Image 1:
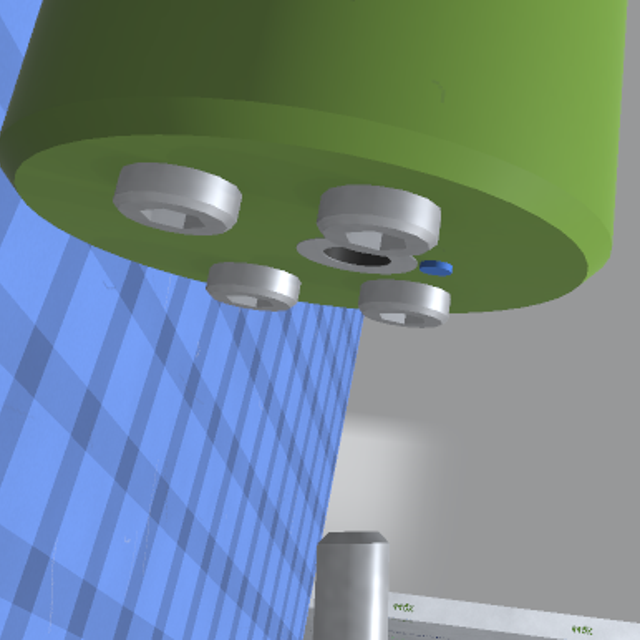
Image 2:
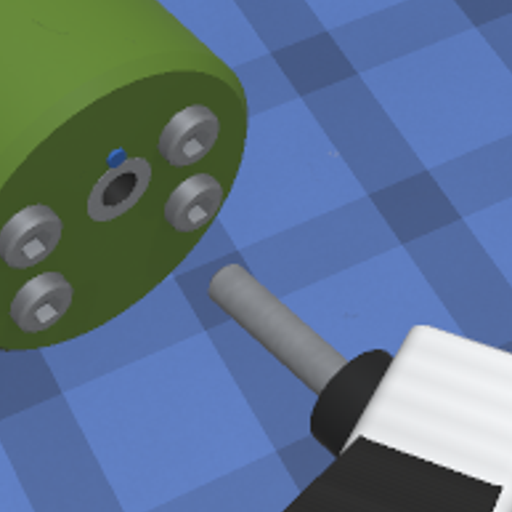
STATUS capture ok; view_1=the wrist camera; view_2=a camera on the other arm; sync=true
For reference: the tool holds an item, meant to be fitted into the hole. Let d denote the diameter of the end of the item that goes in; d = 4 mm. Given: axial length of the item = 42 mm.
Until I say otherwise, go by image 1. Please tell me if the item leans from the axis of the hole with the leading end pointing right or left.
Left

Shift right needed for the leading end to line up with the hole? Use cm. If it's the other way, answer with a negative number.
-0.23
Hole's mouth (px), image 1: (357, 256)
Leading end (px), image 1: (353, 532)
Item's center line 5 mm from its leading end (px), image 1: (350, 631)
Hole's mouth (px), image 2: (119, 189)
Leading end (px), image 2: (221, 278)
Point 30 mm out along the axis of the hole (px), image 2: (323, 396)
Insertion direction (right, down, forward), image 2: [-0.66, -0.60, 0.45]
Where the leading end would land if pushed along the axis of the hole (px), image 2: (117, 174)
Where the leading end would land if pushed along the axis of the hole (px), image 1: (394, 260)
